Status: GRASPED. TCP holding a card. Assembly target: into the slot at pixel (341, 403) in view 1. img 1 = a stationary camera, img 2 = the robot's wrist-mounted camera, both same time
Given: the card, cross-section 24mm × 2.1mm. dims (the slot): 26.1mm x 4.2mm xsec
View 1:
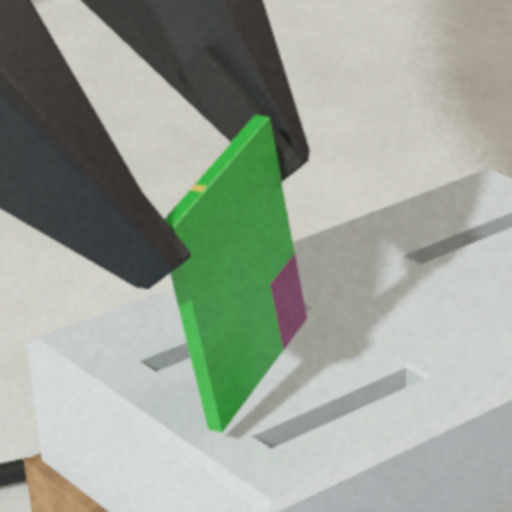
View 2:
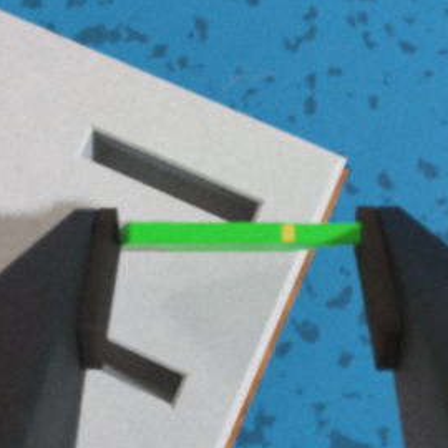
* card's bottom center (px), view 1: (259, 373)
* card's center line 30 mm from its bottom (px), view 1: (218, 182)
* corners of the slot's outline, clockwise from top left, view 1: (251, 432), (405, 364), (426, 375), (271, 445)
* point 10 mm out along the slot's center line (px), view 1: (338, 337)
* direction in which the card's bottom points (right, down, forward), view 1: [0.10, 0.75, 0.65]
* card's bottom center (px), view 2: (199, 244)
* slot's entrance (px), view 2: (168, 178)
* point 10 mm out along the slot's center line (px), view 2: (163, 168)
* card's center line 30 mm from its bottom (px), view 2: (243, 233)
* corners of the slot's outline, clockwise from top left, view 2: (92, 128), (259, 202), (247, 230), (79, 155)
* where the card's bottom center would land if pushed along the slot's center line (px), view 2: (201, 246)
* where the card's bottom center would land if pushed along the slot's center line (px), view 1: (261, 404)
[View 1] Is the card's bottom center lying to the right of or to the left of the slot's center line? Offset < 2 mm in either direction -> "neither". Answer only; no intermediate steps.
left
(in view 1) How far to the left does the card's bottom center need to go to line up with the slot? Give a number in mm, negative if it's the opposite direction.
-10.5
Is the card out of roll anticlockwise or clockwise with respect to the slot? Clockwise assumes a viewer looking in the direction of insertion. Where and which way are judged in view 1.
anticlockwise
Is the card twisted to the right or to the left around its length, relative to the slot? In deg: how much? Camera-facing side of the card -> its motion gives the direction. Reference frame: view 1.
right, 24°
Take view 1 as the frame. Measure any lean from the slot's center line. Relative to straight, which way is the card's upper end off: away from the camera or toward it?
Its upper end is off toward the camera.
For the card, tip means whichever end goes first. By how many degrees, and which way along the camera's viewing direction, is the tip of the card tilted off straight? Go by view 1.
9° away from the camera
